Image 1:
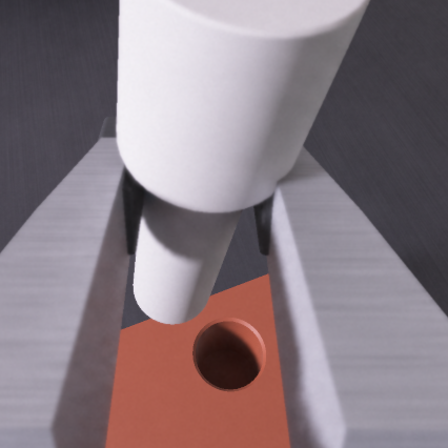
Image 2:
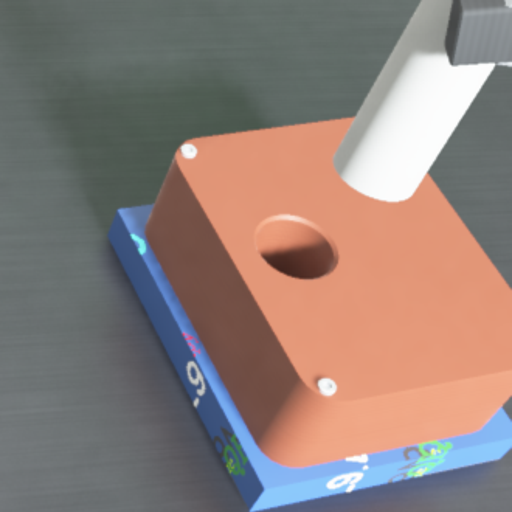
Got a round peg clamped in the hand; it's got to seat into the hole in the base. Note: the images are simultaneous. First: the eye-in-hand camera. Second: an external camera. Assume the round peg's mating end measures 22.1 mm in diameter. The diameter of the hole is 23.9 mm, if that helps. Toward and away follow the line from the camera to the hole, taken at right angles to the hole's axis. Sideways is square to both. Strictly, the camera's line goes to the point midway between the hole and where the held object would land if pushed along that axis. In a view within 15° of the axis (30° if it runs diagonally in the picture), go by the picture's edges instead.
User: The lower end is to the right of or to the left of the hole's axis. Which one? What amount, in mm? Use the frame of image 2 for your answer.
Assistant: Right, 8.0 mm
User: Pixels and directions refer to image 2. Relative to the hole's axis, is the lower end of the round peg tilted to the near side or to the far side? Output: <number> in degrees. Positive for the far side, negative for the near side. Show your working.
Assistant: If it were straight, the round peg would be seen about 52° from end-on
It's seen about 60° from end-on
Its upper end leans 60 - 52 = 8° to the far side, so its lower end points to the near side
=> -8
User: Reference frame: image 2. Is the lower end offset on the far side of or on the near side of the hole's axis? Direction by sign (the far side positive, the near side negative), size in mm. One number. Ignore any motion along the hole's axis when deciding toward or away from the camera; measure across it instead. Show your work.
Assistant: Image 2: lower end at [373, 173], hole at [296, 246]
Image 1: lower end at [172, 285], hole at [229, 352]
Let g be the gap along the axis, d the offset away from image 2's camera, and s the offset to the right in image 2
s ≈ 8.0 mm
In image 2 it looks 25.5 mm out along the axis: 0.74 g + 0.67 d - 0.01 s = 25.5
In image 1 it looks -18.3 mm across the axis (right is positive): 0.95 d - 0.31 s = -18.3
Solving: g = 49.6 mm, d = -16.7 mm
=> -16.7
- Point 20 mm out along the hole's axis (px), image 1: [232, 329]
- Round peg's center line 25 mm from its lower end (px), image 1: [181, 245]
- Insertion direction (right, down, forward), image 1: [0.00, 0.68, 0.74]
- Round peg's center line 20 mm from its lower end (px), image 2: [410, 111]
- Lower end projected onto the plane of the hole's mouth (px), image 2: [301, 293]
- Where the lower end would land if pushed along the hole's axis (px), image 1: [176, 351]
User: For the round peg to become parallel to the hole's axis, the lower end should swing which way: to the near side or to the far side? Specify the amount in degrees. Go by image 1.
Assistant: Near side, 4 degrees
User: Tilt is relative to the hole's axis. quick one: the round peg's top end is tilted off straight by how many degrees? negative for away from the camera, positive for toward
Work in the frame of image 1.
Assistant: +4°
